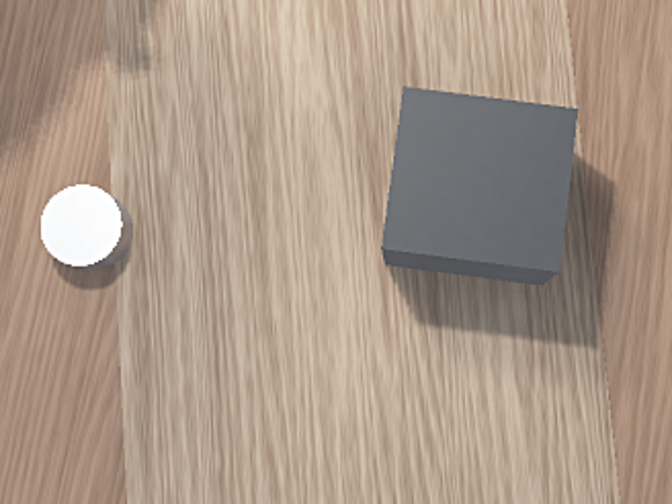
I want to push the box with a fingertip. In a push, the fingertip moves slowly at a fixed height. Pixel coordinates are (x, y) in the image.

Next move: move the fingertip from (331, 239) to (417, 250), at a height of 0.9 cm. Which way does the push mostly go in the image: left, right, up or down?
right

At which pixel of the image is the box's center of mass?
(476, 191)

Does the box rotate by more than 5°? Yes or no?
Yes
